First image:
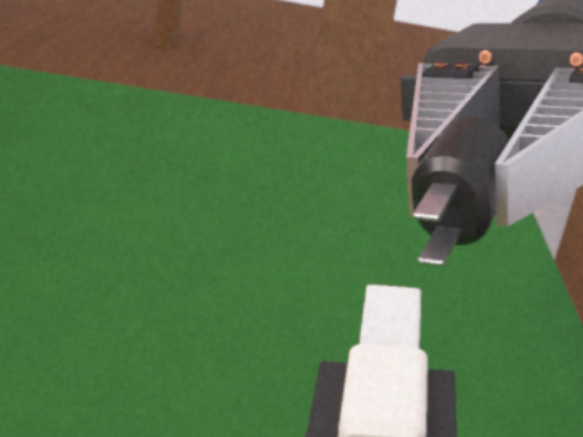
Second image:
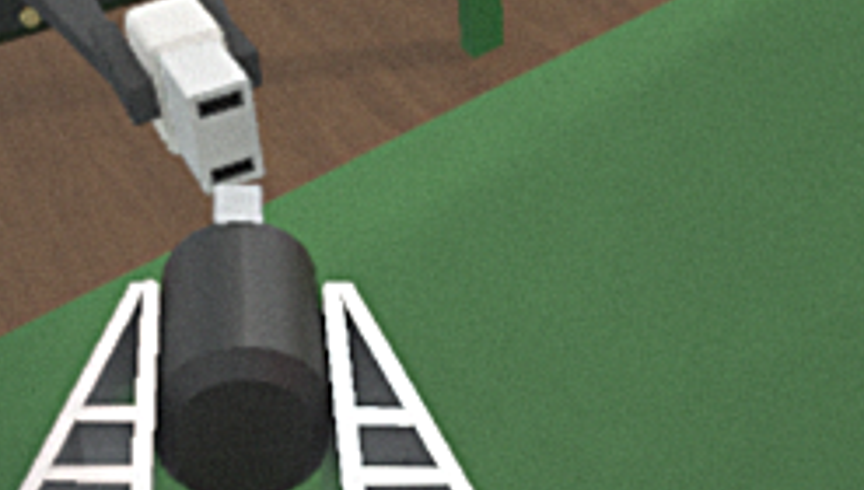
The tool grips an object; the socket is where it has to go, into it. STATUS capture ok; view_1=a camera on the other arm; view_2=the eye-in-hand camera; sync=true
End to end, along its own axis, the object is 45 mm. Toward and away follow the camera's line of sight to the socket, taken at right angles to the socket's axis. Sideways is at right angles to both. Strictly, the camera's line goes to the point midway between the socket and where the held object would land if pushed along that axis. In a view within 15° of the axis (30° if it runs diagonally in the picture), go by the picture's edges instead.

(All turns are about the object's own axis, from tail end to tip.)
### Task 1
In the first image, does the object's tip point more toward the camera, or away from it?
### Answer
Toward
